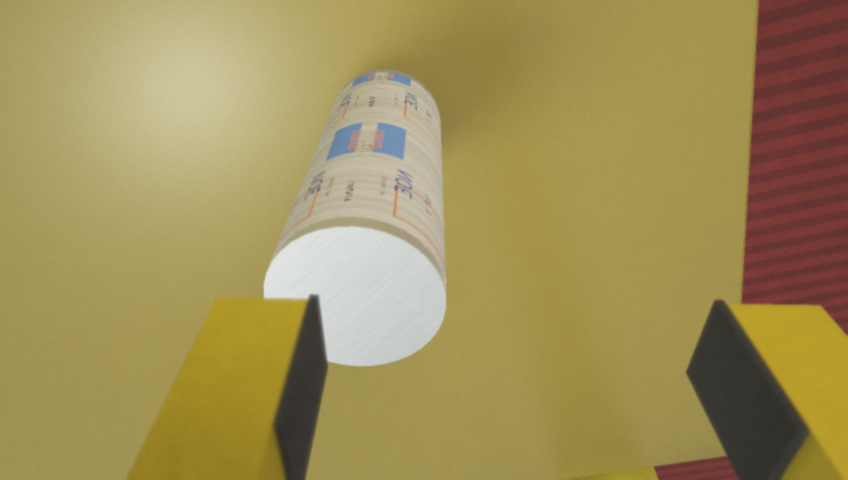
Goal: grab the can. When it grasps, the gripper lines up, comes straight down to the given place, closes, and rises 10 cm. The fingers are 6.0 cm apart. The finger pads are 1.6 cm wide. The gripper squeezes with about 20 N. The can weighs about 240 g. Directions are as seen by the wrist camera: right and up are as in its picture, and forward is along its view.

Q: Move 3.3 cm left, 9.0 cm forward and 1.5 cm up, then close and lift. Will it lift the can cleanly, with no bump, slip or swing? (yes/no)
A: yes

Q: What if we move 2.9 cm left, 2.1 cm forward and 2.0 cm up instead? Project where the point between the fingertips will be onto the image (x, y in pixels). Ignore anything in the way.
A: (347, 217)
